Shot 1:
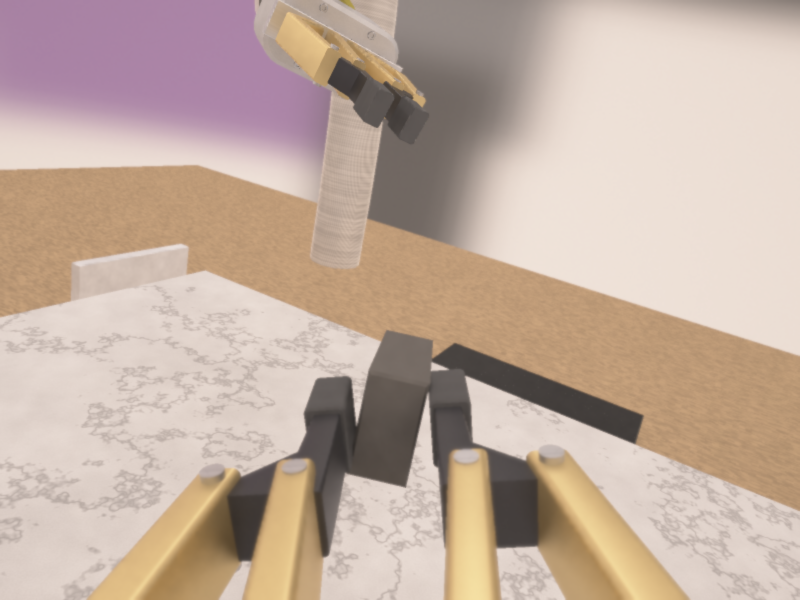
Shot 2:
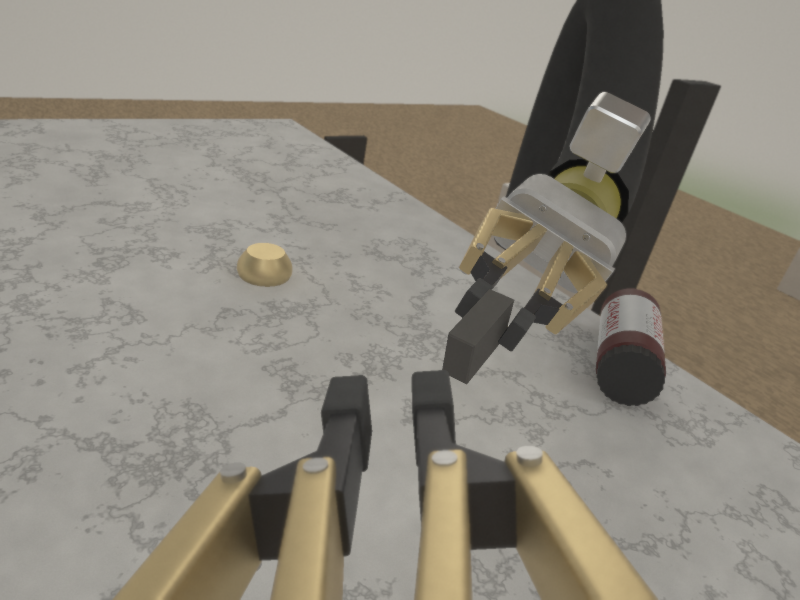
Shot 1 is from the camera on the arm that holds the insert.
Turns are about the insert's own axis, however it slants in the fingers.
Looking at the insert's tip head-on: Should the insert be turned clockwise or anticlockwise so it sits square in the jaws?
clockwise
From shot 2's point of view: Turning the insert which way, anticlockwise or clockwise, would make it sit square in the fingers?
clockwise
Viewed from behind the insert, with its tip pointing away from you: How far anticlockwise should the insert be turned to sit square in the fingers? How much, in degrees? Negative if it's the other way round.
16
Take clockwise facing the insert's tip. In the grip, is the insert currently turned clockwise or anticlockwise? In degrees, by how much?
anticlockwise, 16°
